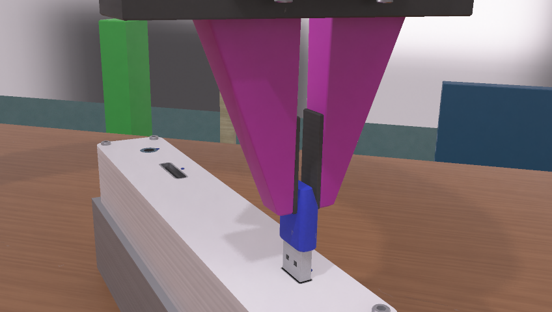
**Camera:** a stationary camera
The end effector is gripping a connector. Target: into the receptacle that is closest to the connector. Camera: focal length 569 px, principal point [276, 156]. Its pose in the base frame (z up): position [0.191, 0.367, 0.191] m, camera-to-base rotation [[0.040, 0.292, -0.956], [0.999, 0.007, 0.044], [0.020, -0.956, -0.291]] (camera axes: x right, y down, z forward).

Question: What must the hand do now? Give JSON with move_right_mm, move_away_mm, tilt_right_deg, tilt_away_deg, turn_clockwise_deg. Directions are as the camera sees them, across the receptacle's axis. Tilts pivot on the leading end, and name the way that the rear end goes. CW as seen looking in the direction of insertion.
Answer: {"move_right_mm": 0.0, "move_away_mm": 0.0, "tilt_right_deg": 0, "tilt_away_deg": 0, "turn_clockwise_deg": 0}
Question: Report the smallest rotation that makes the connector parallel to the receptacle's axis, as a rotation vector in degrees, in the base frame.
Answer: [0, 0, 0]
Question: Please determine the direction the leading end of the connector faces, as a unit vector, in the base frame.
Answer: [0.00, 0.00, -1.00]
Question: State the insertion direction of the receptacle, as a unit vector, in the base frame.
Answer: [0.00, 0.00, -1.00]
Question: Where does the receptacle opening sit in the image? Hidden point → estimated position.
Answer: [296, 274]
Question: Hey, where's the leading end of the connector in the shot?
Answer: [296, 273]
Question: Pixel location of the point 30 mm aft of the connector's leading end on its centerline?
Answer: [299, 193]
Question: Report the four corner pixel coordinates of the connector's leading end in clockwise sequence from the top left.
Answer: [282, 267], [293, 265], [311, 279], [299, 282]
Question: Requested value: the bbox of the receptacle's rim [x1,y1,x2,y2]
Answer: [280, 264, 312, 284]
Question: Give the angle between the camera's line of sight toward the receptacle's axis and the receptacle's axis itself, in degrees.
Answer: 61°
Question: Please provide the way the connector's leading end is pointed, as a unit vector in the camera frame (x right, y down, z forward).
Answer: [-0.02, 0.96, 0.29]
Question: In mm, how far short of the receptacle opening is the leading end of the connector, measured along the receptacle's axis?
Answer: 0.2 mm
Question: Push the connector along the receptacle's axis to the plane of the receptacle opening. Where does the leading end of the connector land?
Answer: [296, 274]
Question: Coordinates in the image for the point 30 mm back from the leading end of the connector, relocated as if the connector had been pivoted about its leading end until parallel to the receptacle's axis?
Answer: [299, 193]
